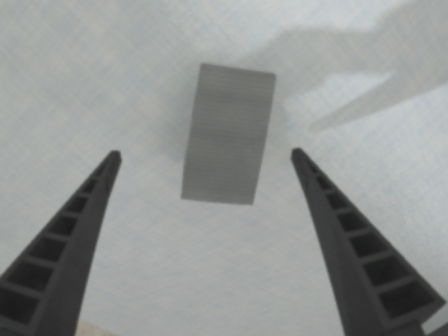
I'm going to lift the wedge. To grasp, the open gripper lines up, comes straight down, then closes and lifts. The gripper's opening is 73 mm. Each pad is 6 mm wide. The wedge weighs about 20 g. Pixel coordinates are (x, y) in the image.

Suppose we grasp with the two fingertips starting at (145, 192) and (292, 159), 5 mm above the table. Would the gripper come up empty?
Yes.
